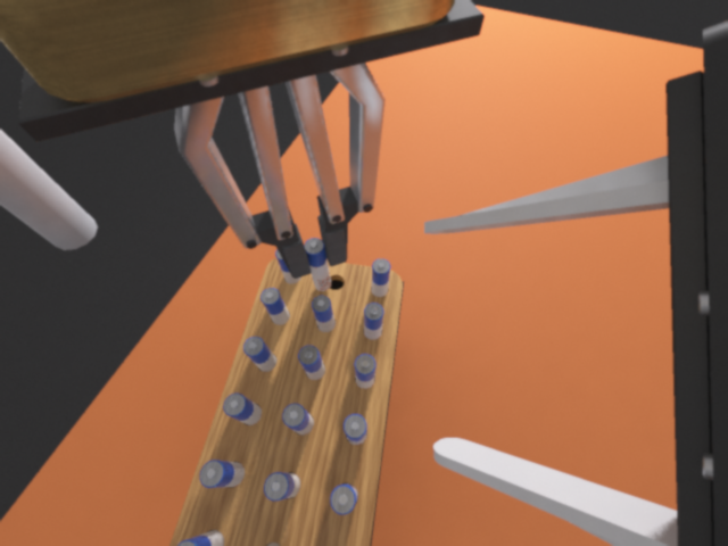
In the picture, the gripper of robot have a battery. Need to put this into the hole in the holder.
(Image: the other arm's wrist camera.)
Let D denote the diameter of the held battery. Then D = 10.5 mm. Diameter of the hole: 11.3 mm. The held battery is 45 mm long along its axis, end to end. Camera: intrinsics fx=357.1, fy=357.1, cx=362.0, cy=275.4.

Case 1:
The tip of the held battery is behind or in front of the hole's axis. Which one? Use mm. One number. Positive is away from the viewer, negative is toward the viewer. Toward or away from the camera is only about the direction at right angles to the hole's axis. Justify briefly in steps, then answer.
Tip at (322, 283), hole at (335, 282)
Gap along the axis ≈ 3.3 mm
Pushed straight in, it lands at (323, 286)
Its miss has a component of 1.7 px toward the viewer
Scale that way ≈ 1.38 px/mm
Offset = 1.7 / 1.38 = 1.2 mm
=> -1.2
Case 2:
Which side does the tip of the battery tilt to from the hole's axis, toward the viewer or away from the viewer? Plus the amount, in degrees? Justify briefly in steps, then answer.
Tip at (322, 283)
30 mm back along its center line: (317, 259)
If it were straight, that would be at (317, 258)
The difference has a component of 1.3 px toward the viewer
At about 1.52 px/mm, that's 1.3 / 1.52 = 0.9 mm
Its upper end leans asin(0.9 / 30) = 2° that way, so its tip points away from the viewer
=> Away, 2°
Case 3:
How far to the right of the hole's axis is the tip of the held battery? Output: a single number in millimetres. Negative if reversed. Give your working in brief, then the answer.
Tip at (322, 283), hole at (335, 282)
Gap along the axis ≈ 3.3 mm
Pushed straight in, it lands at (323, 286)
Its miss has a component of 12.8 px to the left
Scale that way ≈ 1.58 px/mm
Offset = 12.8 / 1.58 = 8.1 mm
=> -8.1
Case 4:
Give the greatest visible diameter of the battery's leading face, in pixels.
16 px
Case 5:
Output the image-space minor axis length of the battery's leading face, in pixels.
14 px
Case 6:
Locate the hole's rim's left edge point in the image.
(327, 284)
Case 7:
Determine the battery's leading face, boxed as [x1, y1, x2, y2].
[314, 276, 330, 291]
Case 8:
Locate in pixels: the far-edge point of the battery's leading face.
(321, 276)
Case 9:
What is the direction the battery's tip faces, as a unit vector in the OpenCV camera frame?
[0.01, 0.47, 0.88]
